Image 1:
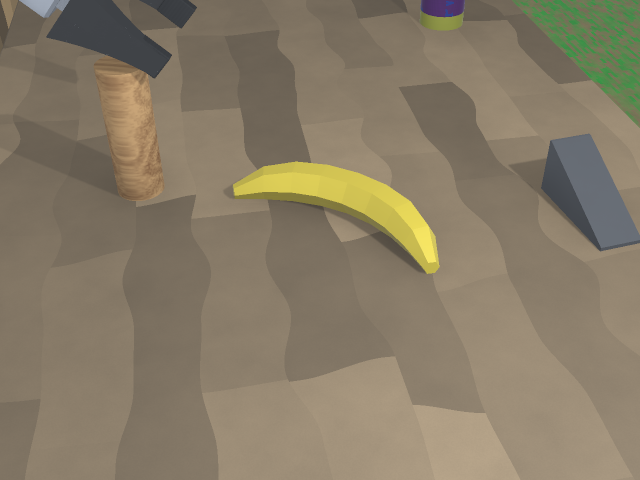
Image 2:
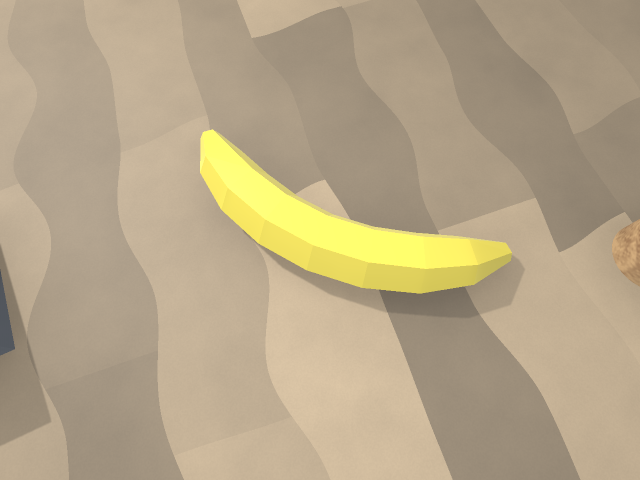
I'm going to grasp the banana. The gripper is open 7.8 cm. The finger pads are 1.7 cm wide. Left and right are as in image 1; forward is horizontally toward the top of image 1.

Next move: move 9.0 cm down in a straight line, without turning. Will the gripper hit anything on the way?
Yes.
